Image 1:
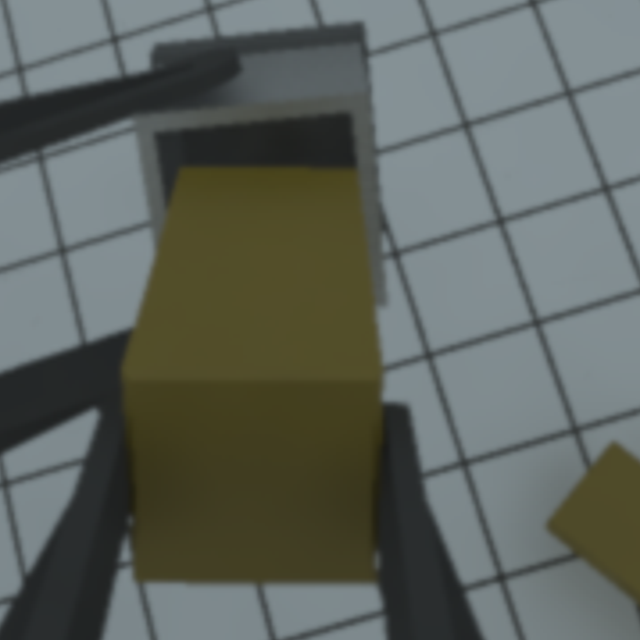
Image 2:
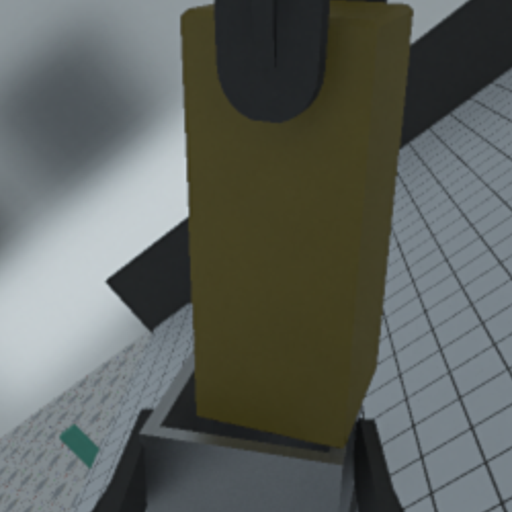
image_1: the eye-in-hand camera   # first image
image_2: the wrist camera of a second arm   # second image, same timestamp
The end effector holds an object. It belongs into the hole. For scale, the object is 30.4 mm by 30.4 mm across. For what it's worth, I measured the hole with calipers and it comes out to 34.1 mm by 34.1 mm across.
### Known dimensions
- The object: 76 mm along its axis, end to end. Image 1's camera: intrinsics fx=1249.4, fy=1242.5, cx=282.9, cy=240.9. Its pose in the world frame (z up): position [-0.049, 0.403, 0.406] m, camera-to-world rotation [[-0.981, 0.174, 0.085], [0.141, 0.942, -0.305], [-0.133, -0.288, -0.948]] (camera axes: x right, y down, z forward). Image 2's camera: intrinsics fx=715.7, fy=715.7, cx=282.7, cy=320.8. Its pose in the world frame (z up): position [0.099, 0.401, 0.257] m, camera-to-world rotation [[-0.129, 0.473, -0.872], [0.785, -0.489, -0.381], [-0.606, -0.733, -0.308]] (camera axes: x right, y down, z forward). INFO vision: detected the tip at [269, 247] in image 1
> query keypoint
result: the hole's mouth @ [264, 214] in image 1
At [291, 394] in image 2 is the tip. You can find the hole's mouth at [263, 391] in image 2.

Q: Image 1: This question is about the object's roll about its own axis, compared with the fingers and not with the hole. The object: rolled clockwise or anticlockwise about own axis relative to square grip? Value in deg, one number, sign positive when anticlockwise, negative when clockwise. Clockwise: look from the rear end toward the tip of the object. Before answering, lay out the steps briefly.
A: Across its tip, its midline runs from [189, 247] to [350, 248]
Square in the fingers, that would run from [189, 243] to [350, 251]
So it's rolled about 3° anticlockwise
Answer: 3

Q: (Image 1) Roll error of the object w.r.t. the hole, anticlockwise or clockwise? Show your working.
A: Across its tip, its midline runs from [189, 247] to [350, 248]
Matched to the hole, that would run from [189, 255] to [349, 239]
So it's rolled about 6° clockwise
Answer: Clockwise

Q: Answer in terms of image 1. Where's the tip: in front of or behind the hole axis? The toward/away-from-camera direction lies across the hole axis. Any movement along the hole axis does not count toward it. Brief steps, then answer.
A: Image 1: tip at [269, 247], hole at [264, 214]
Image 2: tip at [291, 394], hole at [263, 391]
Let g be the gap along the axis, d the offset away from image 1's camera, and s the offset to the right in image 1
s ≈ 1.4 mm
In image 1 it looks 5.8 mm out along the axis: 0.35 g + 0.94 d - 0.01 s = 5.8
In image 2 it looks -0.6 mm out along the axis: 0.83 g - 0.23 d + 0.52 s = -0.6
Solving: g = 0.1 mm, d = 6.1 mm
Answer: Behind
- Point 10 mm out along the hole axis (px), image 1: [262, 235]
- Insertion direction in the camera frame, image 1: [0.01, -0.37, 0.93]
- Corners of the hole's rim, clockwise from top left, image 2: [210, 342], [351, 361], [328, 452], [159, 426]
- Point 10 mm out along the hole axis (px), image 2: [263, 351]
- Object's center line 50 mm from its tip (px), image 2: [300, 164]
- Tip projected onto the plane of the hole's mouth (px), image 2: [291, 394]
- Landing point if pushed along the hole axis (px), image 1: [269, 247]
